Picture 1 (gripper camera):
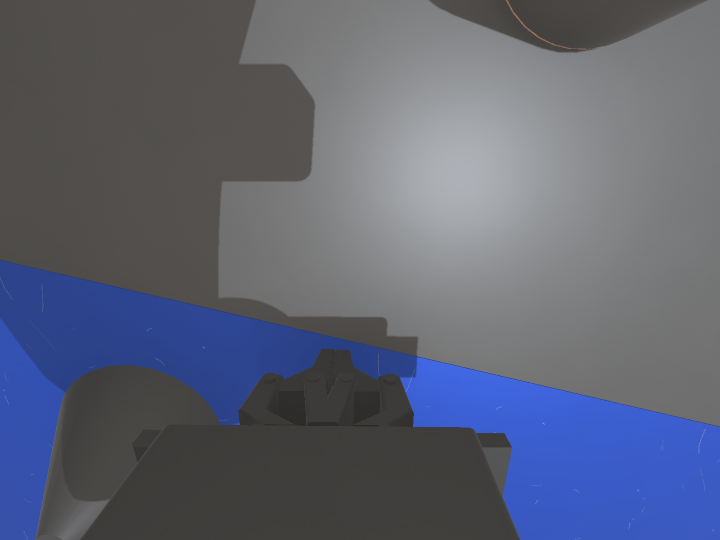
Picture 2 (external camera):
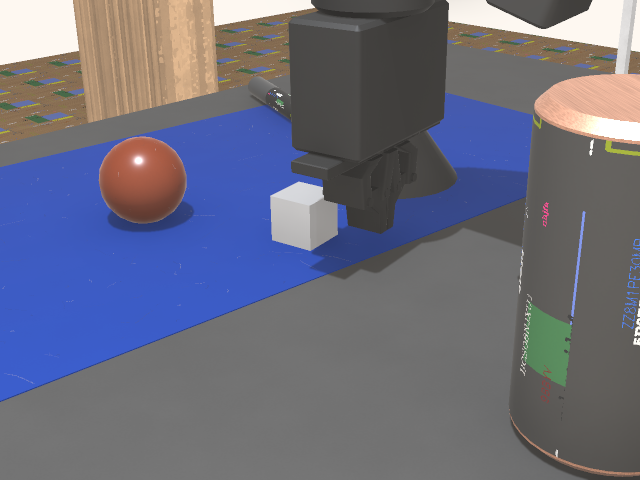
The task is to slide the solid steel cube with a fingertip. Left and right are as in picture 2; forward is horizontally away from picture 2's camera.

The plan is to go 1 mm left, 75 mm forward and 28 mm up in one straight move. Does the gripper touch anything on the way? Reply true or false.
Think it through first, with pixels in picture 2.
Path of the gripper's tip: (370, 225) to (362, 129)
Height above the table: 13 mm to 41 mm
Nothing is in the way.
Answer: false
